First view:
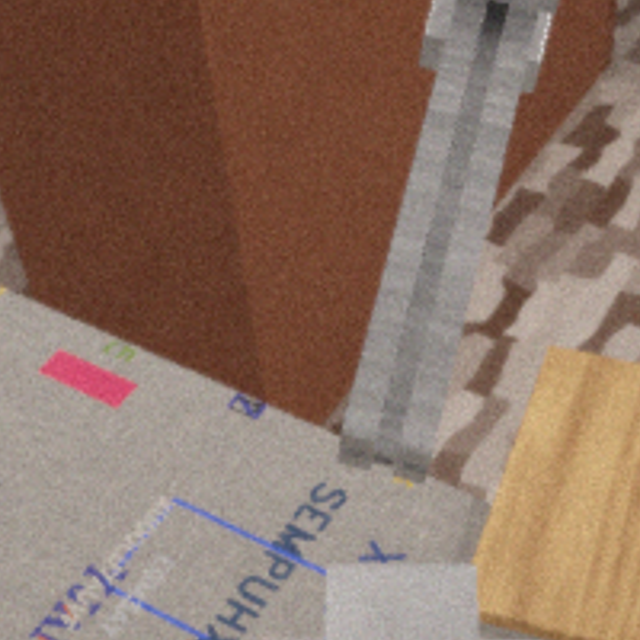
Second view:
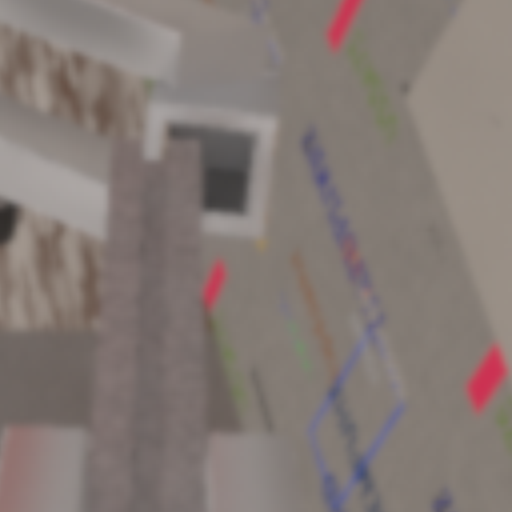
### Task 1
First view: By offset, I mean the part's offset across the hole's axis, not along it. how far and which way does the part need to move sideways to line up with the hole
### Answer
2.2 mm right

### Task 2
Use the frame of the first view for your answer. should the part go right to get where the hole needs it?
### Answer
yes

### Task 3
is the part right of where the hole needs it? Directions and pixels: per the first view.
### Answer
no

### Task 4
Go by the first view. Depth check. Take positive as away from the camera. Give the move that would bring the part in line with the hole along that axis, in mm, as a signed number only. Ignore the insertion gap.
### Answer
+5.7

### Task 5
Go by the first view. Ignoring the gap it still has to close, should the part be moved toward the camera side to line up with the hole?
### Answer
No

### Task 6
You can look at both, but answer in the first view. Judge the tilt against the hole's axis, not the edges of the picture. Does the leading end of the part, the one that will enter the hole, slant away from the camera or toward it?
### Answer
toward

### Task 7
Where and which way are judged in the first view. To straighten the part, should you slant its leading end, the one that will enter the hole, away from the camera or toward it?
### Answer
away

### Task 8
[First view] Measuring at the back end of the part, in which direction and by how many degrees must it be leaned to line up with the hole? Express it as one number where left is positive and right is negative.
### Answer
+13°

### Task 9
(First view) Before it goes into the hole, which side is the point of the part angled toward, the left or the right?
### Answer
It's angled toward the left.

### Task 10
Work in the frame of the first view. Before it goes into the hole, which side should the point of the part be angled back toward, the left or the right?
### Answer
It should be angled back toward the right.
